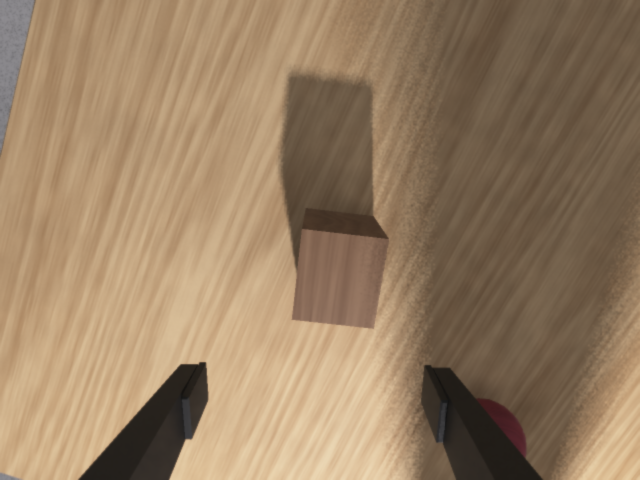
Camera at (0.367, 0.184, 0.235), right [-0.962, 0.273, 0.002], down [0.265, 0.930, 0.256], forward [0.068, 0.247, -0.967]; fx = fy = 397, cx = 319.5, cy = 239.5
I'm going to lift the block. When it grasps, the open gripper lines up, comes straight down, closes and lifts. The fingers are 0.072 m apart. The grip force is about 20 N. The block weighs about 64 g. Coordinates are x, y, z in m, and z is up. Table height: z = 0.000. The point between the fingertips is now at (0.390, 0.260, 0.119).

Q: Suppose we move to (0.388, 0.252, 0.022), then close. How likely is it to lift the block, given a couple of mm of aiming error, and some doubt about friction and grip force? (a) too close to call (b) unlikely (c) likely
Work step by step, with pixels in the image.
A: Open fingertips: (252, 265) and (379, 267)
Their height above the table: 0.022 m
Way in: clear.
The fingers overlap it by 0.033 m from their tips.
Width at the pads: 0.041 m
Once gripped, the pads press on it head-on.
Weight: about 64 g
Center of mass: (336, 262), 0.004 m horizontally from the middle of where it's gripped
The pads can hold that.
Answer: c
